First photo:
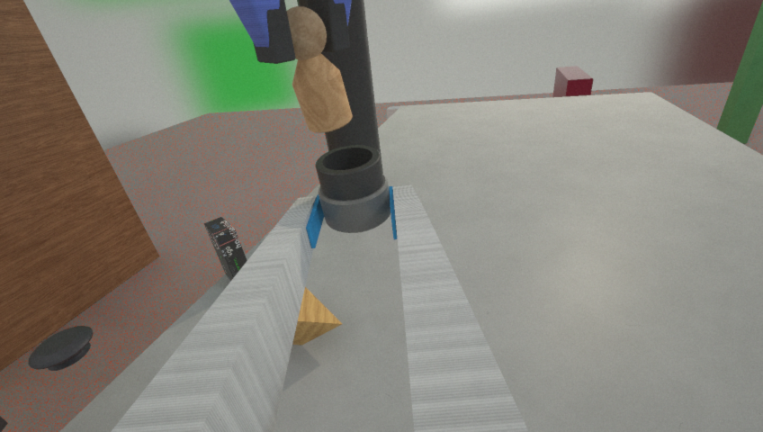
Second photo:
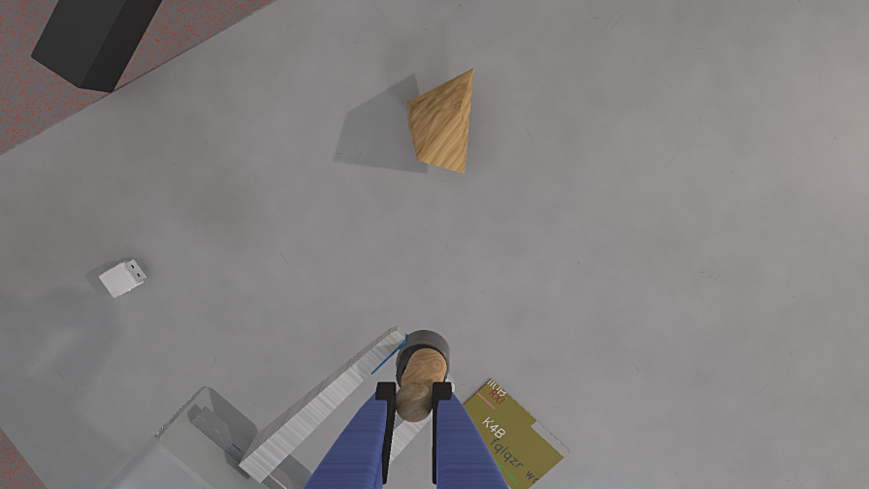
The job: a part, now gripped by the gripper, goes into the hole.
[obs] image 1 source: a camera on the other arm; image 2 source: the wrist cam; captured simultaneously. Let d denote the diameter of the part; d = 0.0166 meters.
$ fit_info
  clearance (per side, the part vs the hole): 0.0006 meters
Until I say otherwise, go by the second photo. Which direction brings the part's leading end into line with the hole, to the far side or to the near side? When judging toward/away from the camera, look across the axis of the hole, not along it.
far side
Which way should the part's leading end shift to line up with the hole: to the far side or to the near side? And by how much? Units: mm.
far side, 12.1 mm
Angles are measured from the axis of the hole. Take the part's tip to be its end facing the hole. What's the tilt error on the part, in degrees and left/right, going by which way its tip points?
6° right
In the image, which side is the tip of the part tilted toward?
Right
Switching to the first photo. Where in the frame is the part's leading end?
(330, 122)
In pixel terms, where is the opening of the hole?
(347, 158)
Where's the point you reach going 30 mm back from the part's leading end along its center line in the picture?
(301, 32)
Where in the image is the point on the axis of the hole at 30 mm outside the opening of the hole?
(329, 67)
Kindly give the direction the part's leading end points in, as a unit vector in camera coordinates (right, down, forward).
[0.21, 0.76, 0.61]
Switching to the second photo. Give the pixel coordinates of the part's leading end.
(428, 365)
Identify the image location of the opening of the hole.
(420, 377)
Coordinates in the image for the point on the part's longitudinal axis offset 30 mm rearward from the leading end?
(413, 402)
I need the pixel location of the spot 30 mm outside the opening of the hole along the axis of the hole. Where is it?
(414, 415)
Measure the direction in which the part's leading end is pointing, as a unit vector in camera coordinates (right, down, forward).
[0.17, -0.25, 0.95]
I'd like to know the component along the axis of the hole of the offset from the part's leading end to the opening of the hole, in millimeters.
9.7 mm
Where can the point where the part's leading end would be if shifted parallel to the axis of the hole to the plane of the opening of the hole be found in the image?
(429, 354)
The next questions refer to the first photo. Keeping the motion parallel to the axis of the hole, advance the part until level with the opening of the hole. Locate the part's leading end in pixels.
(335, 147)
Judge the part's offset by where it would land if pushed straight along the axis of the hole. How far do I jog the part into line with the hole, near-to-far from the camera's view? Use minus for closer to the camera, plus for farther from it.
-11.8 mm
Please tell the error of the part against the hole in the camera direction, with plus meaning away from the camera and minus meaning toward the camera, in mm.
+11.8 mm
